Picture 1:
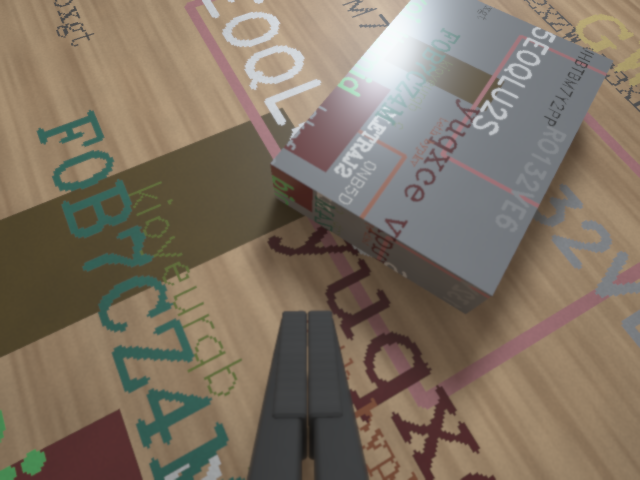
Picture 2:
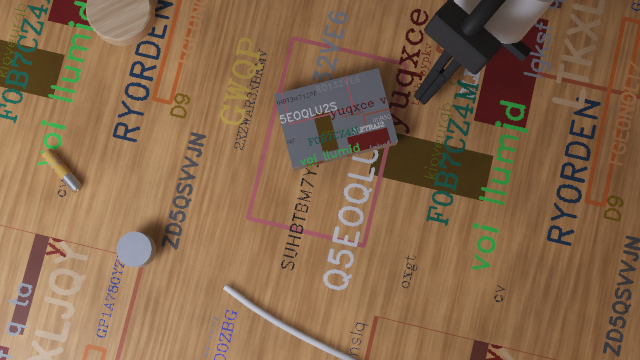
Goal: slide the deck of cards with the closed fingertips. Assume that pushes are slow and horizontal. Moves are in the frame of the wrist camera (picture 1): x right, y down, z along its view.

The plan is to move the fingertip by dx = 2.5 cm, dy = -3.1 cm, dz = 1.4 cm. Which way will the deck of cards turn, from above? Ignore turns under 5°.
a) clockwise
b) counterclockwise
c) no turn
c
